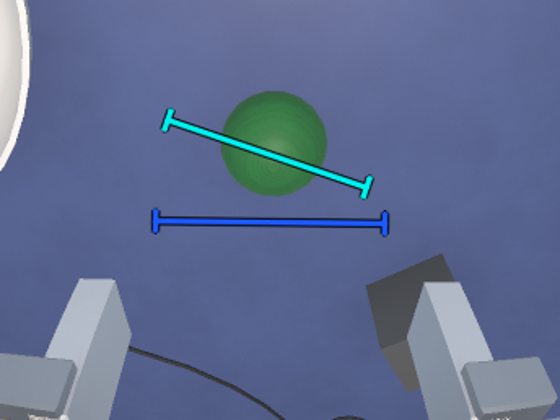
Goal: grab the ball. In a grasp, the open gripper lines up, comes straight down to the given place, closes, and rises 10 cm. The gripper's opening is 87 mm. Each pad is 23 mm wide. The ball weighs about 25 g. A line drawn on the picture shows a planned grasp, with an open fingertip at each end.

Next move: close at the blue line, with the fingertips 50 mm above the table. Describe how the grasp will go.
The fingers miss it, and close on air.
